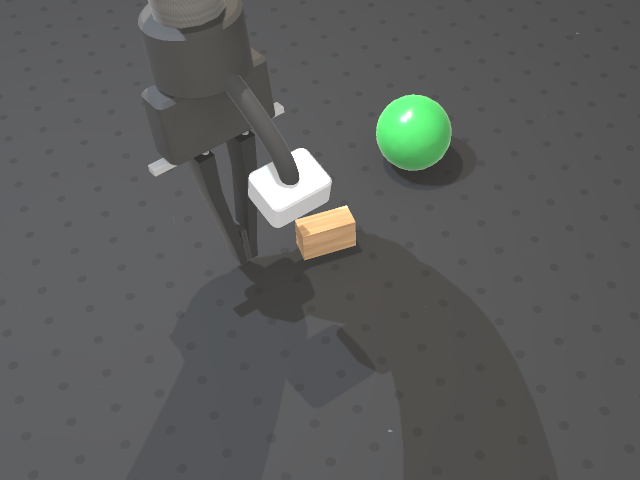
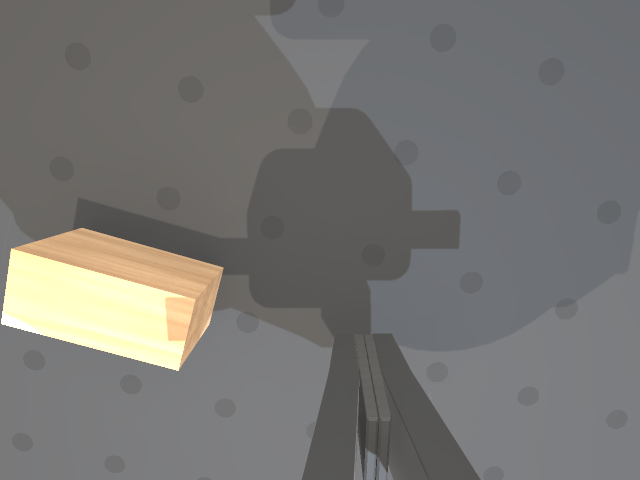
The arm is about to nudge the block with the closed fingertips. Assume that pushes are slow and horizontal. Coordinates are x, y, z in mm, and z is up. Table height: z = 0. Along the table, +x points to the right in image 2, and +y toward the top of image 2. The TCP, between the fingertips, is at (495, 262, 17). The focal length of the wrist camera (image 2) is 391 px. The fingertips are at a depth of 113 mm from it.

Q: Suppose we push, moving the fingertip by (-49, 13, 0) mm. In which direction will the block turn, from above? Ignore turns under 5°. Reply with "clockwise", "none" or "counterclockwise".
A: none

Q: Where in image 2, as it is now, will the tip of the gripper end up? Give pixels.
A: (188, 321)

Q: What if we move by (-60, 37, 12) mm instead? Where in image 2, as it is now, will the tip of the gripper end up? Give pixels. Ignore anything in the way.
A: (118, 245)
